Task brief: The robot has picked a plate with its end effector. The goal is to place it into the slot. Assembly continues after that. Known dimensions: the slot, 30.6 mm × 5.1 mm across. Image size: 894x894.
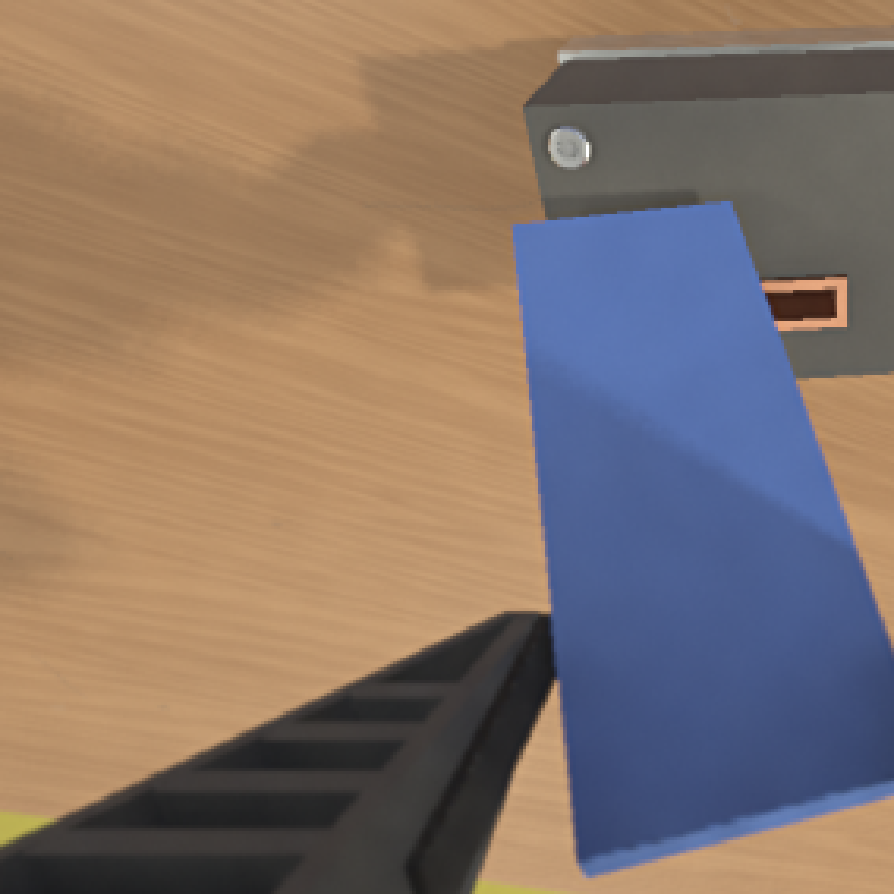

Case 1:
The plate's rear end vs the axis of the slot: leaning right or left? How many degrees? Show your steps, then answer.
Leading end at [626, 225]
50 mm back along its center line: [688, 494]
If it were straight, that would be at [571, 396]
The difference has a component of 125.2 px right
At about 10.24 px/mm, that's 125.2 / 10.24 = 12.2 mm
Its rear end leans asin(12.2 / 50) = 14° that way, so its leading end points left
Answer: 14° right
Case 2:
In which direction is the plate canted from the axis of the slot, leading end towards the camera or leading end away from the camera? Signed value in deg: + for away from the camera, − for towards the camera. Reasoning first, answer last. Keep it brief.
Leading end at [626, 225]
50 mm back along its center line: [688, 494]
If it were straight, that would be at [571, 396]
The difference has a component of 97.2 px away from the camera
At about 8.42 px/mm, that's 97.2 / 8.42 = 11.5 mm
Its rear end leans asin(11.5 / 50) = 13° that way, so its leading end points towards the camera
Answer: -13
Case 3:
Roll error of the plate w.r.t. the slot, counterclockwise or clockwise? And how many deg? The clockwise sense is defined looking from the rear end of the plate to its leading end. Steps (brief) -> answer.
Across its leading end, its midline runs from [515, 237] to [731, 213]
Matched to the slot, that would run from [516, 239] to [730, 211]
So it's rolled about 1° clockwise
Answer: 1° clockwise
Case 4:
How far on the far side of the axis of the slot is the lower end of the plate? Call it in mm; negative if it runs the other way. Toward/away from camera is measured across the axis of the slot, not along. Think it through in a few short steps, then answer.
Leading end at [626, 225], slot at [742, 308]
Gap along the axis ≈ 7.8 mm
Pushed straight in, it lands at [631, 208]
Its miss has a component of 79.1 px towards the camera
Scale that way ≈ 6.3 px/mm
Offset = 79.1 / 6.3 = 12.6 mm
Answer: -12.6
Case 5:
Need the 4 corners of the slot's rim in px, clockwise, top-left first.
[642, 298], [837, 288], [837, 318], [647, 328]
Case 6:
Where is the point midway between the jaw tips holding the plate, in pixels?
[732, 639]
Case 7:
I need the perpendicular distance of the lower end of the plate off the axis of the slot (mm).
22.2
